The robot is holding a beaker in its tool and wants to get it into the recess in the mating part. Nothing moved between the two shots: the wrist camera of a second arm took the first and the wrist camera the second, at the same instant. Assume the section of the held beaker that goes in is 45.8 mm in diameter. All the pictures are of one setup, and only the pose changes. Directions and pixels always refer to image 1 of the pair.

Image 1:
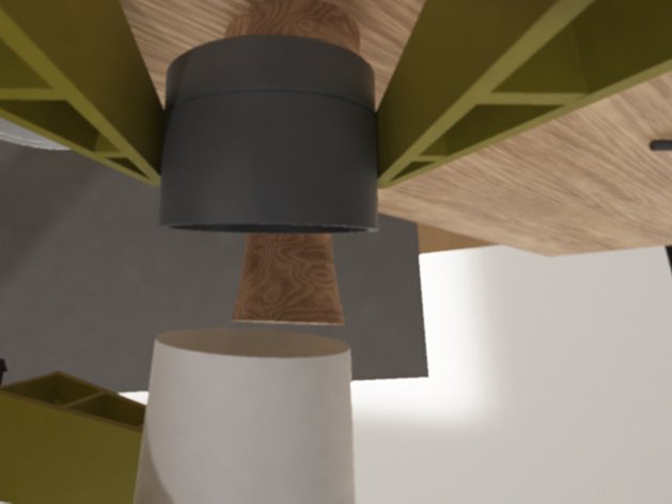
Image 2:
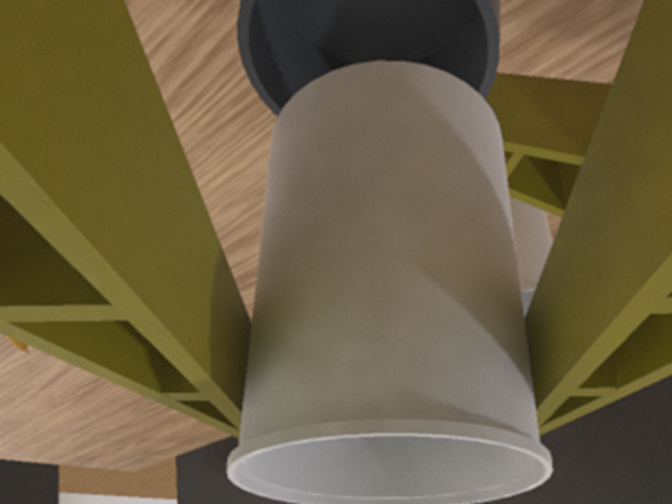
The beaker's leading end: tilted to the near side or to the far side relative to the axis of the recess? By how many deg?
Far side, 3 degrees

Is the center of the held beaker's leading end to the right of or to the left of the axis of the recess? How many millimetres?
Left, 3.3 mm

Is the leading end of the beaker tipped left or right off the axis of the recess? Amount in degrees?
Right, 2 degrees

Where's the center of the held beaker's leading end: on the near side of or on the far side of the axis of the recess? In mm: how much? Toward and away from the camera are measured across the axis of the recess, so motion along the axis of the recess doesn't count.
Near side, 4.6 mm
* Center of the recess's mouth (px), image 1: [267, 229]
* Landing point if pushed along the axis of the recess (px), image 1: [254, 228]

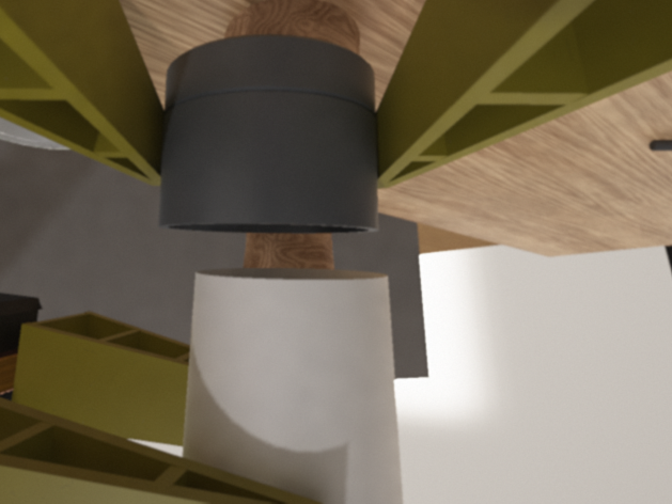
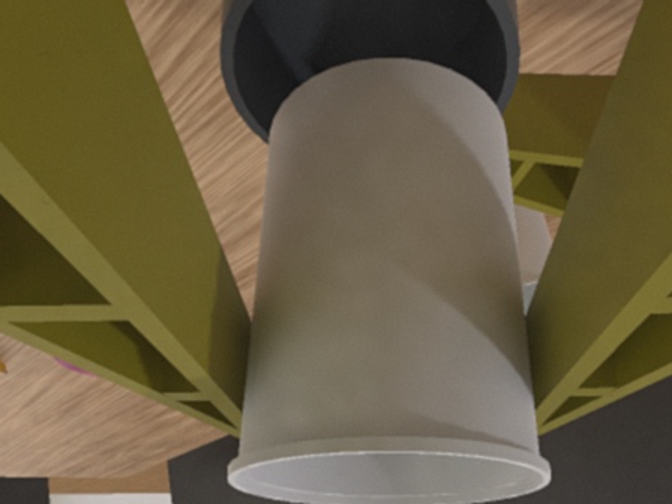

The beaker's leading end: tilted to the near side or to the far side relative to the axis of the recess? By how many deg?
0 degrees

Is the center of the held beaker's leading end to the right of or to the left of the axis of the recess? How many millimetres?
Right, 5.8 mm

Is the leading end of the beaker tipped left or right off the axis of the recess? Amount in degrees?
0 degrees

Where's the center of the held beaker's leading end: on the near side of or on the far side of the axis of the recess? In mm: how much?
Near side, 4.8 mm
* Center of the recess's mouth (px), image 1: [267, 229]
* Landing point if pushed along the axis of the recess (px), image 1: [290, 229]

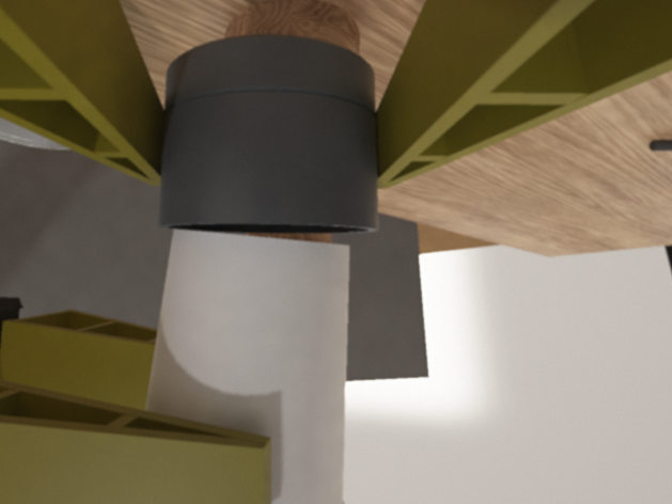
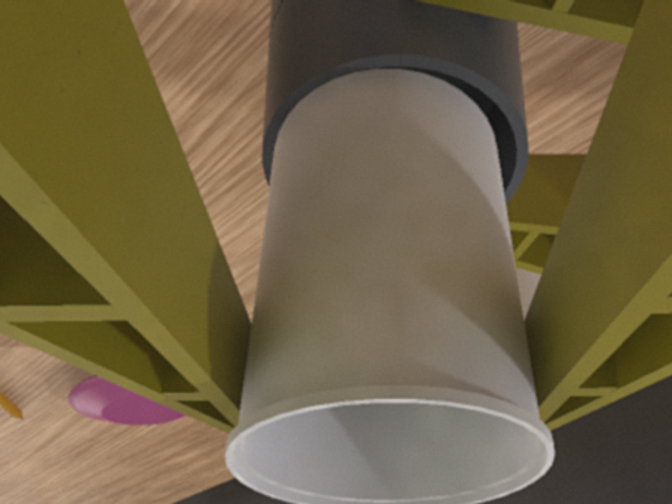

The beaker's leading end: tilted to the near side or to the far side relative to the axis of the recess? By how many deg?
Near side, 1 degree

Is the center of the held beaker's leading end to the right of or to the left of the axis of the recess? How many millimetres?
Left, 1.7 mm

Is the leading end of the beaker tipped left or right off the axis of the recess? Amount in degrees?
Right, 4 degrees

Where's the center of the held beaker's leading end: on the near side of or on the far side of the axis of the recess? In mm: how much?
Far side, 2.6 mm
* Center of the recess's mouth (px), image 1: [267, 229]
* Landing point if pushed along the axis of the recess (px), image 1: [261, 229]
